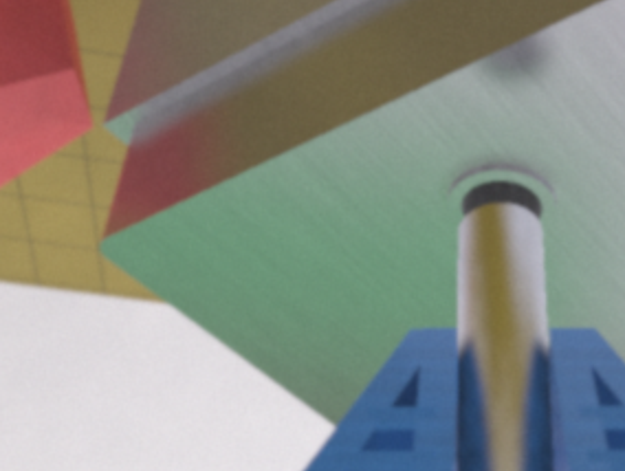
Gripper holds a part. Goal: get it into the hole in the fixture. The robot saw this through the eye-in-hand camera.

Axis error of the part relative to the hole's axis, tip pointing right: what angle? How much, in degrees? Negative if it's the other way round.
-3
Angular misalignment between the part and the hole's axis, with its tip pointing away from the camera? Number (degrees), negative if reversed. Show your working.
If it were straight, the part would be seen about 49° from end-on
It's seen about 46° from end-on
Its back end leans 49 - 46 = 3° toward the camera, so its tip points away from the camera
Answer: 3
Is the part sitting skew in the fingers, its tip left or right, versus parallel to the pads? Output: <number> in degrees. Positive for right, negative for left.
0
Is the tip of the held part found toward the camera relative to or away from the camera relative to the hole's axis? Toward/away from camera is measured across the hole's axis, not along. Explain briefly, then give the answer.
Tip at (500, 233), hole at (501, 208)
Gap along the axis ≈ 13.2 mm
Pushed straight in, it lands at (505, 144)
Its miss has a component of 63.5 px toward the camera
Scale that way ≈ 5.91 px/mm
Offset = 63.5 / 5.91 = 10.7 mm
Answer: toward
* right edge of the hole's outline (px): (542, 210)
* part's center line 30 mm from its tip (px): (505, 464)
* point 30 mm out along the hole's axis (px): (489, 419)
